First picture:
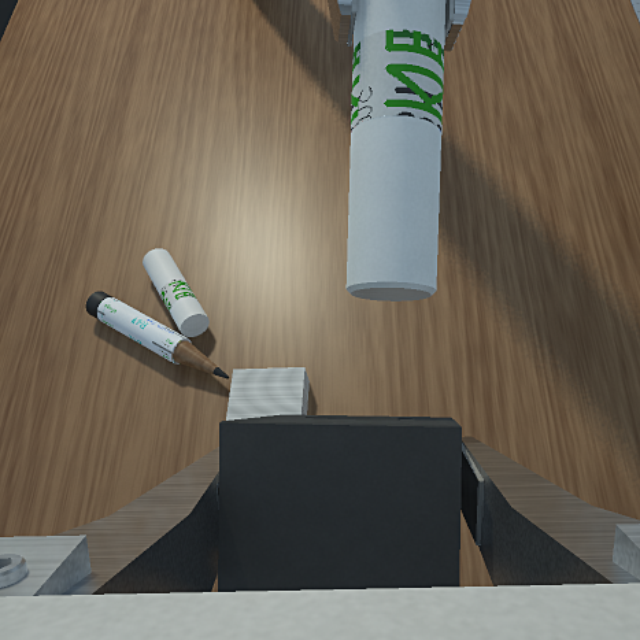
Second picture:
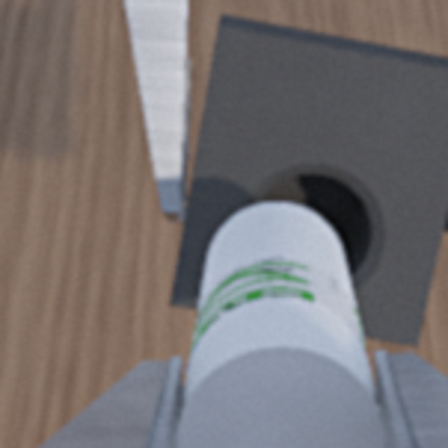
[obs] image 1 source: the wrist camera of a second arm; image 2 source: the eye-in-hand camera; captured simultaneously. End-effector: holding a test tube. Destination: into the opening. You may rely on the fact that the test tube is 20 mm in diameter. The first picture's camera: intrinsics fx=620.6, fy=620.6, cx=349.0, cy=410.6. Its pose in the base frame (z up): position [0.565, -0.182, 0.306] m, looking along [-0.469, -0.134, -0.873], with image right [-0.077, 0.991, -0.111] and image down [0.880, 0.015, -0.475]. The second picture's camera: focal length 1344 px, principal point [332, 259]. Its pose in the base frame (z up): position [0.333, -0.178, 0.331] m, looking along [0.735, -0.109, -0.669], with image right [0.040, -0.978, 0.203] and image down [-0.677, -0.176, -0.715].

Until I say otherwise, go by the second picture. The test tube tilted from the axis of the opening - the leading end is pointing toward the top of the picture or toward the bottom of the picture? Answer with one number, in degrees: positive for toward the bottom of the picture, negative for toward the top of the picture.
0

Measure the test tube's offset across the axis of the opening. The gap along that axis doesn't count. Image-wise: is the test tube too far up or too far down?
Too far up

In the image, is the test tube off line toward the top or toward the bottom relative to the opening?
Toward the top

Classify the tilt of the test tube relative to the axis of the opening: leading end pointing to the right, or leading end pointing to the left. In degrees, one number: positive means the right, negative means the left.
1
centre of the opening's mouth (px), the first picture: [359, 417]
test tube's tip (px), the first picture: [390, 294]
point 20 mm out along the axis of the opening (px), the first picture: [360, 329]
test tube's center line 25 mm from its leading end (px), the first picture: [394, 182]
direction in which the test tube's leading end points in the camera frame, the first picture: [-0.03, 1.00, 0.02]
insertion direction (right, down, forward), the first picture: [-0.01, 1.00, 0.02]
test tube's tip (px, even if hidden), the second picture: [275, 267]
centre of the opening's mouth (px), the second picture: [311, 235]
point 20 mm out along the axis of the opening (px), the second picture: [318, 264]
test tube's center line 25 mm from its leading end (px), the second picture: [277, 315]
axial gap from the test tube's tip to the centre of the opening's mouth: 28 mm
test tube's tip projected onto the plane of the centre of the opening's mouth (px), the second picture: [271, 227]
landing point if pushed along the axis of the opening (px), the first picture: [389, 418]
